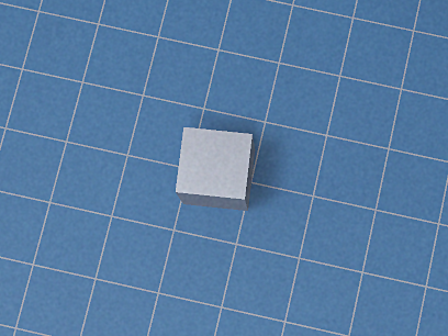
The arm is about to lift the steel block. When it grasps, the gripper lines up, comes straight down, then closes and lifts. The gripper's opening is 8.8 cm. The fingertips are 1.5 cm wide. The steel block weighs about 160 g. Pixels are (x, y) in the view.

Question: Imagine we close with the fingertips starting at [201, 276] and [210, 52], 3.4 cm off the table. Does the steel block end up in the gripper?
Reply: No
